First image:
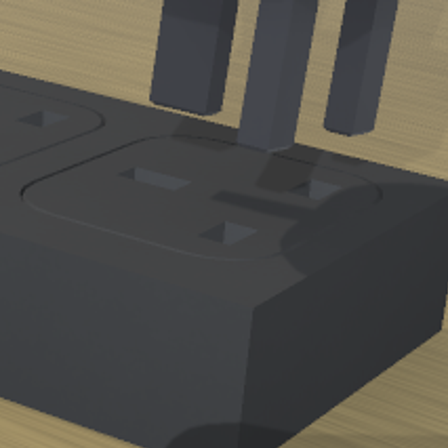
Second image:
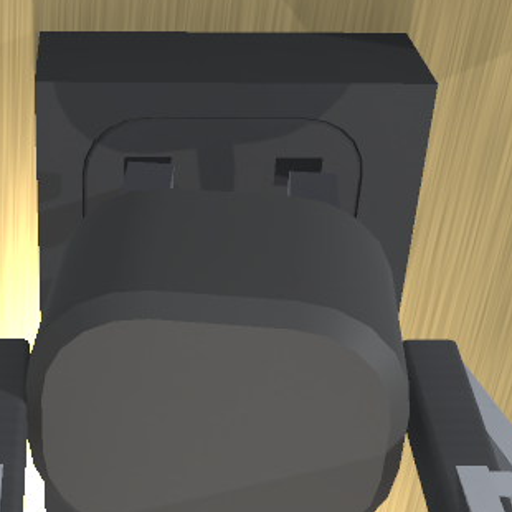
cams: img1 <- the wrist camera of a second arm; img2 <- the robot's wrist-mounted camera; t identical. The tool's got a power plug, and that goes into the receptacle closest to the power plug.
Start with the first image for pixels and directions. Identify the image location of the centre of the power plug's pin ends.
(237, 122)

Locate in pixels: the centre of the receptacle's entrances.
(205, 192)

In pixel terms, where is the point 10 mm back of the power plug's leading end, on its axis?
(251, 37)

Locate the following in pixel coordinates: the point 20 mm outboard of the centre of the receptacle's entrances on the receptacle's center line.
(221, 29)

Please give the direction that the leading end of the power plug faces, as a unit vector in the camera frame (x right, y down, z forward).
[-0.14, 0.92, 0.38]

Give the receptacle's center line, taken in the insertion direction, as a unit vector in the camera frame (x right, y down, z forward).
[-0.07, 0.88, 0.48]

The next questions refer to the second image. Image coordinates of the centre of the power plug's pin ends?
(226, 239)

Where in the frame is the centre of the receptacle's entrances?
(218, 228)

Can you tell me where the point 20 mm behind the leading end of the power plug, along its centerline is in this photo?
(220, 315)

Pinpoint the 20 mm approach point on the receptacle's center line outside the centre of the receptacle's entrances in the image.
(231, 299)

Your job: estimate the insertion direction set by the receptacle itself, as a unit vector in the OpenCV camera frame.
[-0.01, -0.55, 0.84]

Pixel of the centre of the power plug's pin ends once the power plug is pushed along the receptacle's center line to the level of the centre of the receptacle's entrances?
(220, 207)

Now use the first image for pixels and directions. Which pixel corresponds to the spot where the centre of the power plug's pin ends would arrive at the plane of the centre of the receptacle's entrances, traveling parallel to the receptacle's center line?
(229, 198)

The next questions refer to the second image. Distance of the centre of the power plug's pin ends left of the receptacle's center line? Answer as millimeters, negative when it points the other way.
-0.8

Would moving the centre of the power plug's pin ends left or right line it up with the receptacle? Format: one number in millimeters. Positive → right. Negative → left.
-0.8

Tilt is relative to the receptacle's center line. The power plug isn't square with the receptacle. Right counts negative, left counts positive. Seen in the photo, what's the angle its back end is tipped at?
7°

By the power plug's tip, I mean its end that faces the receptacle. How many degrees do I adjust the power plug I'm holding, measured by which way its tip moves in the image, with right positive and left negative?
-7°

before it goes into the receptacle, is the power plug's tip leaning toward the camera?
no

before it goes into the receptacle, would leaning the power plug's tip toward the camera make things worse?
no

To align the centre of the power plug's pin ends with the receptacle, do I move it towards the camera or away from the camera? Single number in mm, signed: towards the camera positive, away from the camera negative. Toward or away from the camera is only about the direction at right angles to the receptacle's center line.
-3.4

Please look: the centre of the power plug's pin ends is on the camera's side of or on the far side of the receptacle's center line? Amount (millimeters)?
3.4 mm to the camera's side
